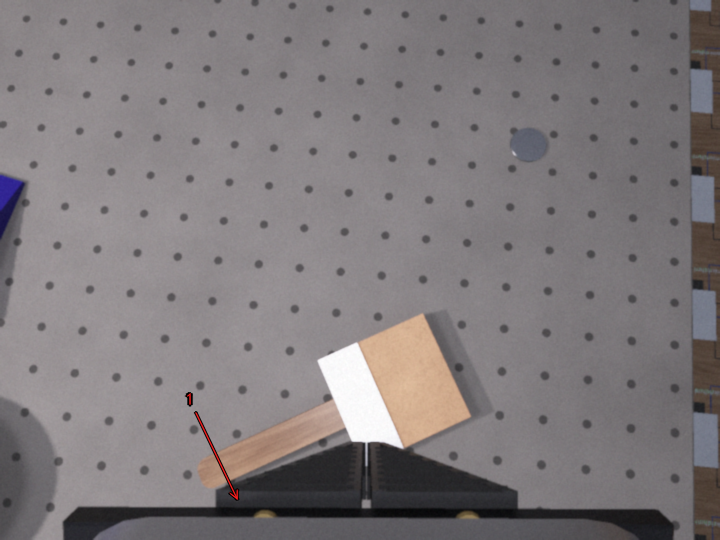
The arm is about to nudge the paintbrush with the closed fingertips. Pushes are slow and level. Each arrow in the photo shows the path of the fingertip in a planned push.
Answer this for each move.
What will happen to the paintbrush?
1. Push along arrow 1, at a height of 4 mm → It slides, and turns counterclockwise by about 20° (seen from above).
